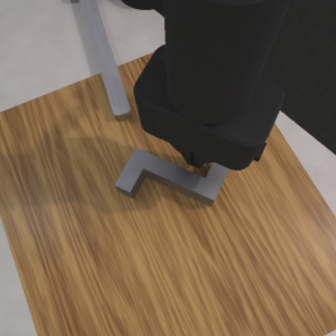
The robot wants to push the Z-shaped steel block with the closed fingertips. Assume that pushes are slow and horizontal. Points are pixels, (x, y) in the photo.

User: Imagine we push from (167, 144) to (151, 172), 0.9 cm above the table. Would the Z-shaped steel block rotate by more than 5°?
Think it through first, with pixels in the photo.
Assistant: In the photo, it goes mostly down.
The center of mass is at (174, 177).
The push's line passes left of the center of mass.
Pushing down, left of the center of mass, turns it counterclockwise.
Answer: Yes.
